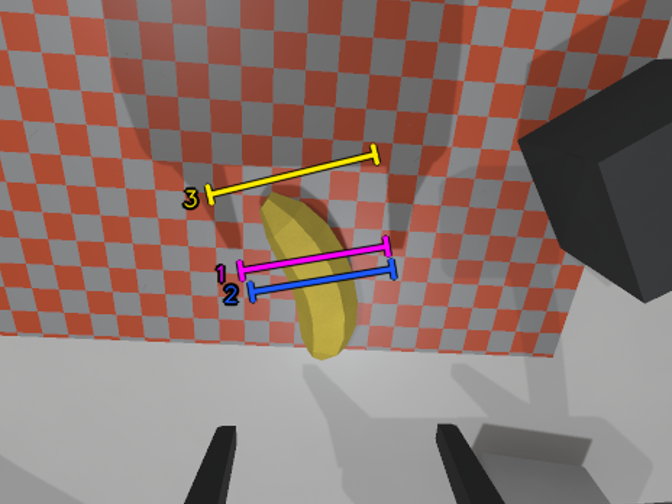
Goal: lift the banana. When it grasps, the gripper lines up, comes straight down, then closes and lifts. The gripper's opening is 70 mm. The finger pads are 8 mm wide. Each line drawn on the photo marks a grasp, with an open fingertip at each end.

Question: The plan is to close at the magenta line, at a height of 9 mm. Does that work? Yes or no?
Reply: Yes
